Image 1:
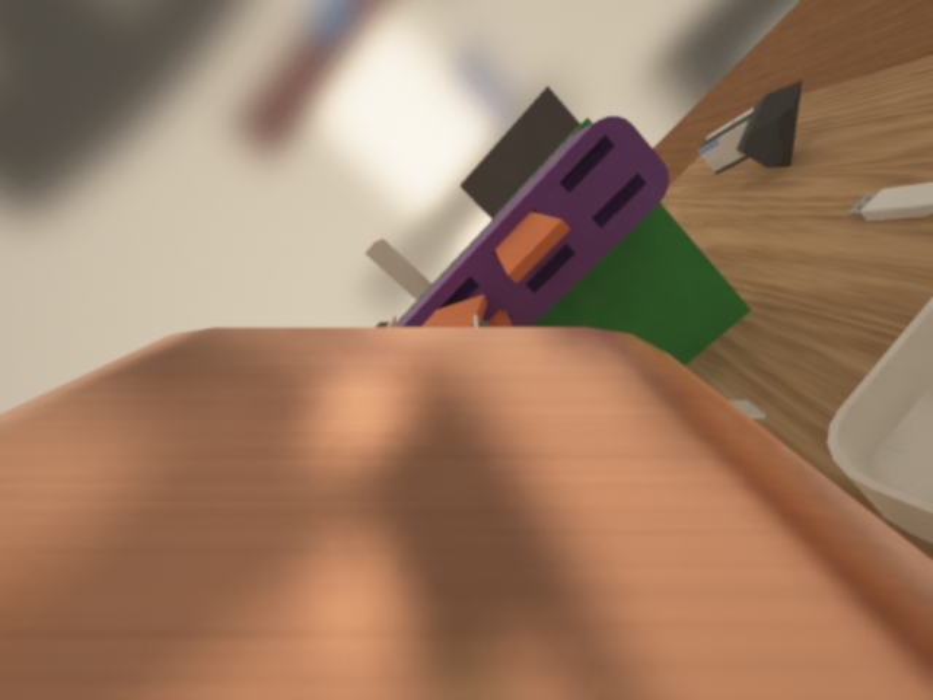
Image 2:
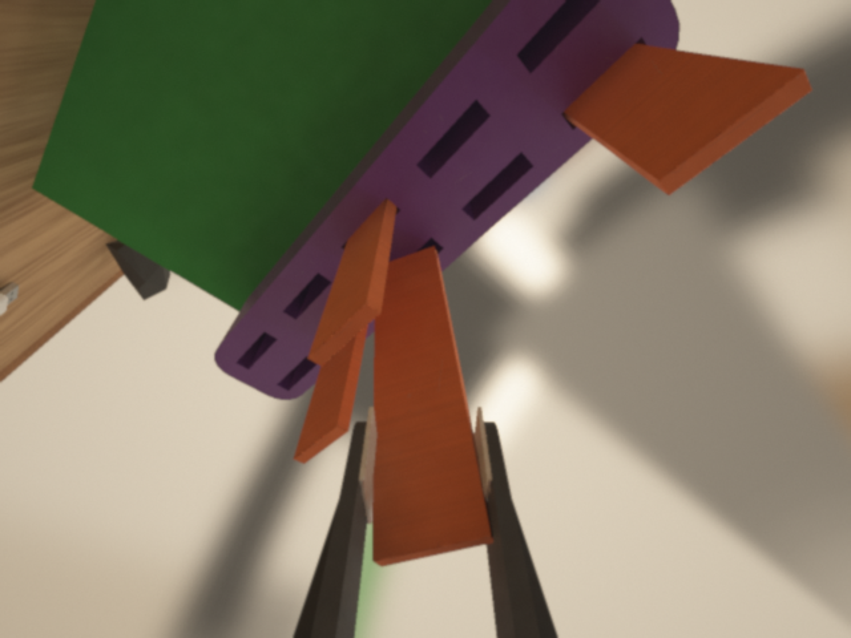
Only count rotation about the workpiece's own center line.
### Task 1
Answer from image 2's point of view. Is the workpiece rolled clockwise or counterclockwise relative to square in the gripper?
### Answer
Counterclockwise
